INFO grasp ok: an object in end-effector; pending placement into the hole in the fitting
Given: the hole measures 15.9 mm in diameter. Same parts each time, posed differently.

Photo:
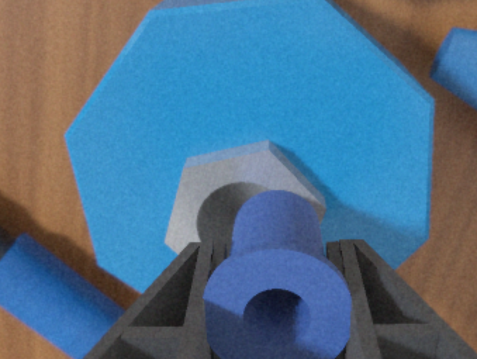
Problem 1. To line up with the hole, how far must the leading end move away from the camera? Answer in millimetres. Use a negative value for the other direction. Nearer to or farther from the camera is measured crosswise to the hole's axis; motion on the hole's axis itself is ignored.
-0.3
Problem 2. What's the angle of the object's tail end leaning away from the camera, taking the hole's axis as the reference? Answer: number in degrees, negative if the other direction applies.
-3
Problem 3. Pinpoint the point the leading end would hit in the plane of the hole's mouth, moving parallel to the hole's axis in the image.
(276, 228)

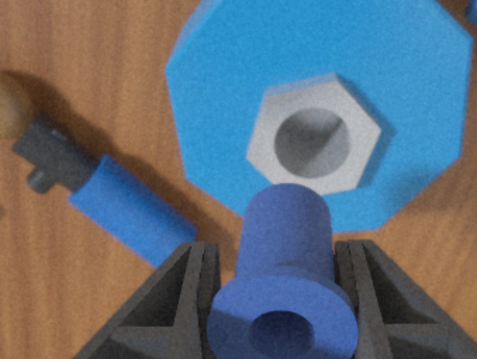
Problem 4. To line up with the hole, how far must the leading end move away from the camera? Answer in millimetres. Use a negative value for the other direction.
0.9
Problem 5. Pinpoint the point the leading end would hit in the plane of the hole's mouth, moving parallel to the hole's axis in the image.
(283, 143)
